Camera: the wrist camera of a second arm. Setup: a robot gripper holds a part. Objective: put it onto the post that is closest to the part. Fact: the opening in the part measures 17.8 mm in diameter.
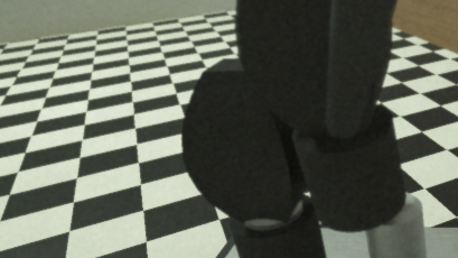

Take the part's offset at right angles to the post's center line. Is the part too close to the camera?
Yes.

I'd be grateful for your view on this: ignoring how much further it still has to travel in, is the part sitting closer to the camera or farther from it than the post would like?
closer

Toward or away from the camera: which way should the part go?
Away from the camera

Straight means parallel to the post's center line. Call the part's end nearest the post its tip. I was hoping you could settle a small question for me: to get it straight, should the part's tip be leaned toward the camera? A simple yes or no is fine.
Yes

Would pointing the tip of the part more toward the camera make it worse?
No

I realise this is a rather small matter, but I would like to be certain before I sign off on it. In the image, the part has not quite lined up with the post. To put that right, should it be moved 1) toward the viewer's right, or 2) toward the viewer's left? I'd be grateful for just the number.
1

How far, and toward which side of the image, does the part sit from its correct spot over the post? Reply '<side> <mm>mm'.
left 8.0mm

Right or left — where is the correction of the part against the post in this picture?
Right

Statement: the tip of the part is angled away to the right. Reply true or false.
true

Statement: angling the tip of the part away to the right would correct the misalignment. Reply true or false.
false

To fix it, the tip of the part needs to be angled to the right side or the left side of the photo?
It needs to be angled to the left side.
